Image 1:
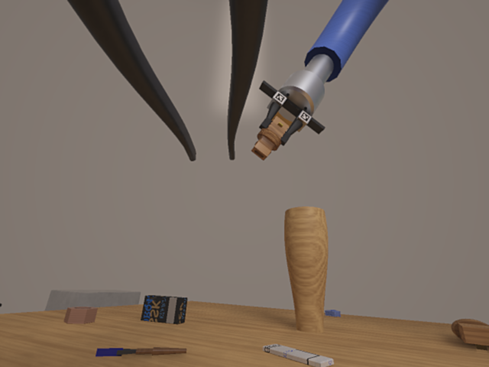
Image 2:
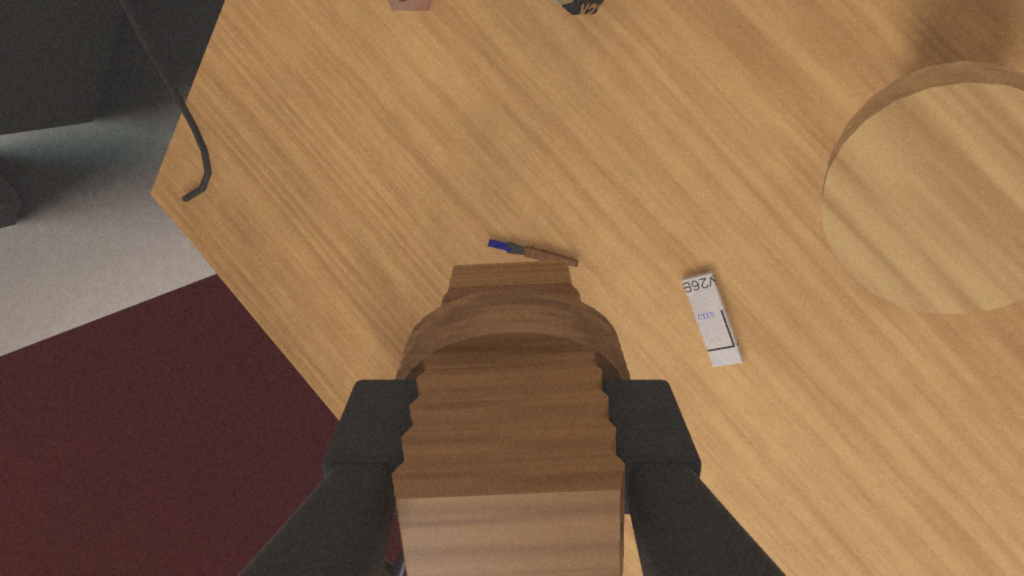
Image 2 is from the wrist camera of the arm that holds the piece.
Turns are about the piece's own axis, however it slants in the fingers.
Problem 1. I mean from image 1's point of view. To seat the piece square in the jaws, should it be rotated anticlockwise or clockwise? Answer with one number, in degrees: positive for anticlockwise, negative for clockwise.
3
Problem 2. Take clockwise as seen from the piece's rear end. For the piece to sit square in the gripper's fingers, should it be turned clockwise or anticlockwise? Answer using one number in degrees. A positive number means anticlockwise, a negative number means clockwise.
-3
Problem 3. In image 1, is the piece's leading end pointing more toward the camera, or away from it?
Toward
